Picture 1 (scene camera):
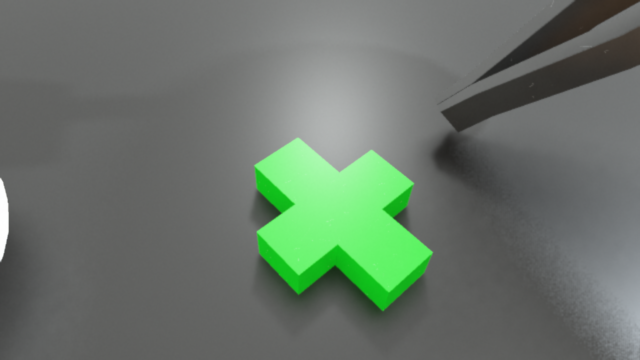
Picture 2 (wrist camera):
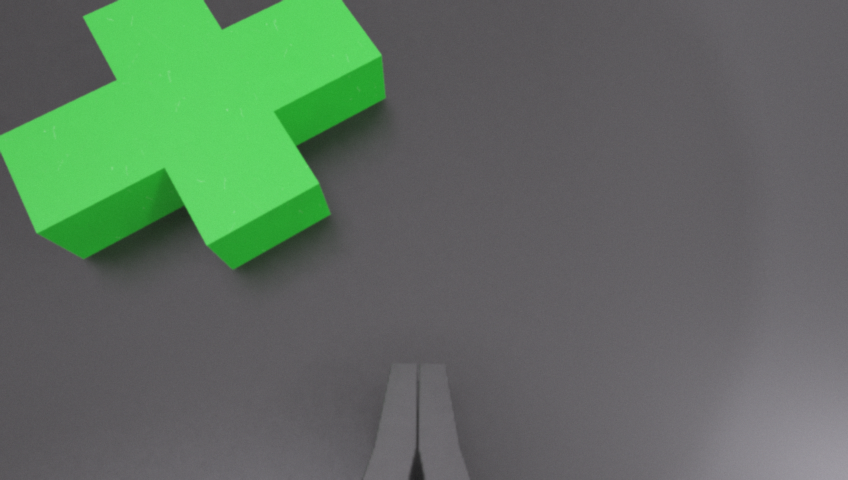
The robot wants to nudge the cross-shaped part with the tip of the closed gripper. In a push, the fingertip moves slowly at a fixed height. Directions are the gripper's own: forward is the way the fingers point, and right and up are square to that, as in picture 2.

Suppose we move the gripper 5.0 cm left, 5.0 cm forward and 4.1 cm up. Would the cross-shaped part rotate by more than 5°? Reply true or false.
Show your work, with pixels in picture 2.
The push goes from [417, 405] to [220, 135].
In picture 2, it goes mostly up.
The center of mass is at [207, 116]. Projected to the push's height, it's at [202, 107].
The push's line passes through the center of mass.
Pushing up, through the center of mass, slides it with almost no turn.
Answer: false

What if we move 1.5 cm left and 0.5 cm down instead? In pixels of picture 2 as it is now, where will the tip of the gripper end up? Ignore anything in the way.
[350, 422]
